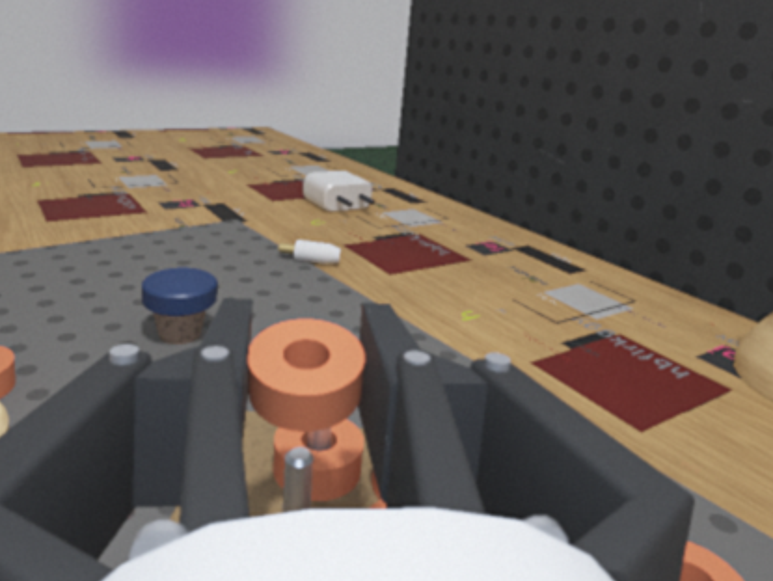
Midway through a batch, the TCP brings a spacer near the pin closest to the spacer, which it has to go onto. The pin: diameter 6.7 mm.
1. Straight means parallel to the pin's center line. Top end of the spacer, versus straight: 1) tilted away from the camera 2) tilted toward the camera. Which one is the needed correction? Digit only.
1
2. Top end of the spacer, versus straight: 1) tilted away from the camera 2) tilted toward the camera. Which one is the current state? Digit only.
2
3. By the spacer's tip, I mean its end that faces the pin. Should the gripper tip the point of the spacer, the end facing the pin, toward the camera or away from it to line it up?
Toward the camera
